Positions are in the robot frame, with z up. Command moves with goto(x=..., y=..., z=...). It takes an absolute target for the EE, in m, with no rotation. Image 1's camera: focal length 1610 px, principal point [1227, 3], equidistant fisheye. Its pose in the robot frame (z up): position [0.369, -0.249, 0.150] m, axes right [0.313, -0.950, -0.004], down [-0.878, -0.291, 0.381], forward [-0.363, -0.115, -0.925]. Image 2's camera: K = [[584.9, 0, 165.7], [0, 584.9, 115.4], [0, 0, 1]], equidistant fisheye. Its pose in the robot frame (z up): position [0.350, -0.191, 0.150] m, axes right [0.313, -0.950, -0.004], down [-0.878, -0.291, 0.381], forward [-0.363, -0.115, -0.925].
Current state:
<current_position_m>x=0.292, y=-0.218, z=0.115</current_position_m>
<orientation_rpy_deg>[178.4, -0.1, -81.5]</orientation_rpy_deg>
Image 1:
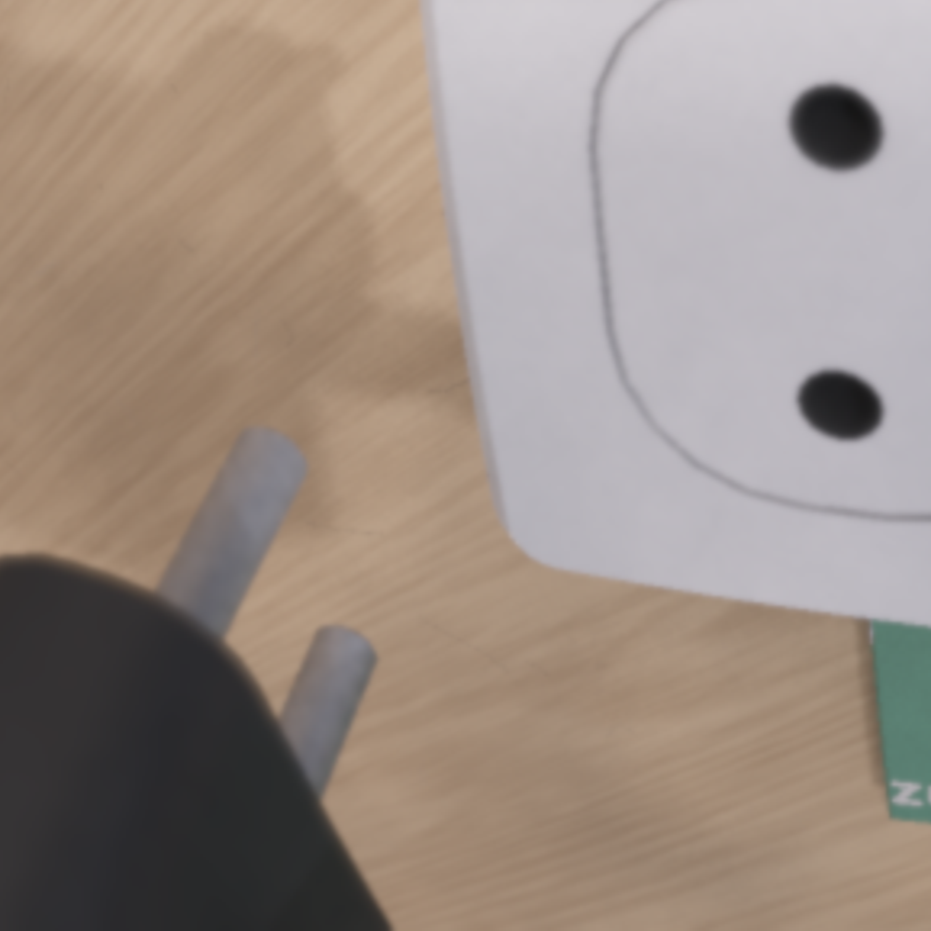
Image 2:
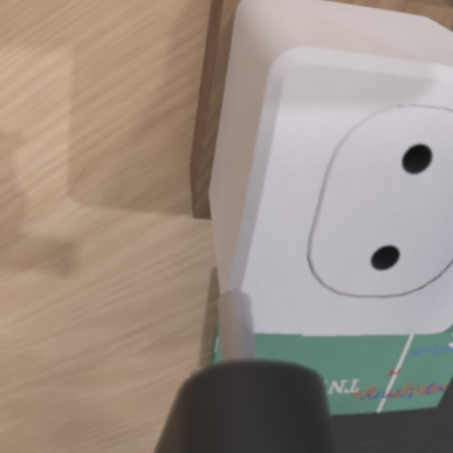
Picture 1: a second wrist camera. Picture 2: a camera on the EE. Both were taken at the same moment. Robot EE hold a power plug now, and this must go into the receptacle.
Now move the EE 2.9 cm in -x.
goto(x=0.263, y=-0.218, z=0.115)

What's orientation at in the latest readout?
[178.4, -0.1, -81.5]

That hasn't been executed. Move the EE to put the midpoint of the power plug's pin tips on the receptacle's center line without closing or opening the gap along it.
goto(x=0.313, y=-0.244, z=0.115)
